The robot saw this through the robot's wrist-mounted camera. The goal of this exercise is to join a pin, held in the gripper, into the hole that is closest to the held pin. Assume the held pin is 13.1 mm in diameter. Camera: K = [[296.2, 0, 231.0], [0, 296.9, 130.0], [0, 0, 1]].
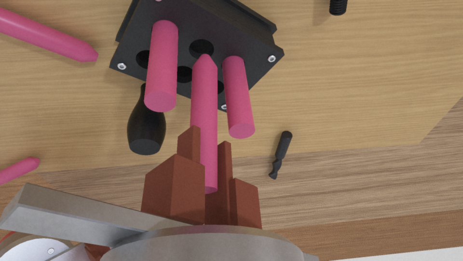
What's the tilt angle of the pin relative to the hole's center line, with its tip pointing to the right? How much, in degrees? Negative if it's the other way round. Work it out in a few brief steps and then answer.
Tip at (205, 57)
50 mm back along its center line: (203, 142)
If it were straight, that would be at (209, 132)
The difference has a component of 6.4 px to the left
At about 2.23 px/mm, that's 6.4 / 2.23 = 2.9 mm
Its rear end leans asin(2.9 / 50) = 3° that way, so its tip points to the right
Final answer: 3

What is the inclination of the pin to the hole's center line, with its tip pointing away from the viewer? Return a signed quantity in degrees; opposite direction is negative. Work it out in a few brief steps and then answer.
Tip at (205, 57)
50 mm back along its center line: (203, 142)
If it were straight, that would be at (209, 132)
The difference has a component of 11.2 px away from the viewer
At about 1.28 px/mm, that's 11.2 / 1.28 = 8.8 mm
Its rear end leans asin(8.8 / 50) = 10° that way, so its tip points toward the viewer
Final answer: -10
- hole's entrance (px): (201, 49)
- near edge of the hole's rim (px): (200, 39)
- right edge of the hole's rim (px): (214, 49)
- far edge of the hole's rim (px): (202, 59)
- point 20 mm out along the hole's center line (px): (202, 74)
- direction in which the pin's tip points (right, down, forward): [-0.02, -0.90, 0.44]
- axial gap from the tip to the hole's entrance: 6.8 mm
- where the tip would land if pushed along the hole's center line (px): (204, 49)
